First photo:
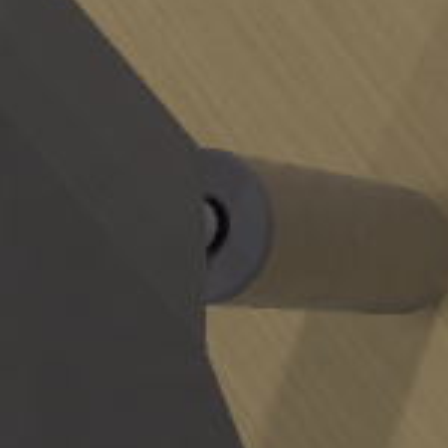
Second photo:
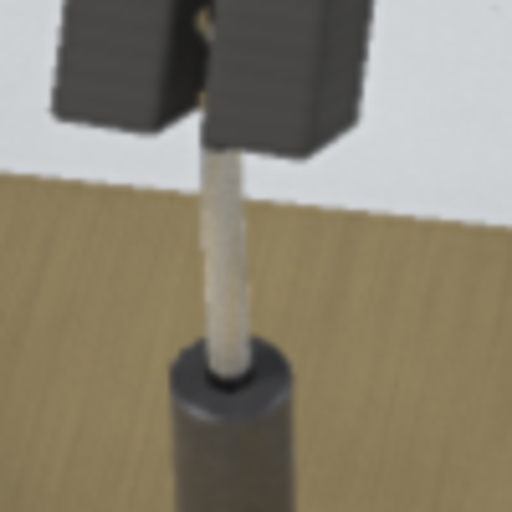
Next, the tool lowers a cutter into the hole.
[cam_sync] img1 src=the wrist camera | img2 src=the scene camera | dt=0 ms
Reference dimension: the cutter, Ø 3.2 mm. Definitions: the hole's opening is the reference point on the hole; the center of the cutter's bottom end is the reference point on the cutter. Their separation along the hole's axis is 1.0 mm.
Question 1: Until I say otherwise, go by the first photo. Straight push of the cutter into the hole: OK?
Yes. It's lined up and straight, so push it straight in.
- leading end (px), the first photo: (195, 224)
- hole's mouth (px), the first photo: (199, 225)
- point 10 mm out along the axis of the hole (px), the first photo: (140, 217)
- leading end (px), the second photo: (229, 364)
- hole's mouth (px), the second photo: (230, 374)
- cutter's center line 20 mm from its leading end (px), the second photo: (221, 179)
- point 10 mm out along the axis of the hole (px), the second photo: (226, 283)
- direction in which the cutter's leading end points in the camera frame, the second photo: [0.08, 0.72, 0.68]
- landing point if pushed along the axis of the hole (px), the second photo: (229, 373)
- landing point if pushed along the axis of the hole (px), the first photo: (200, 225)
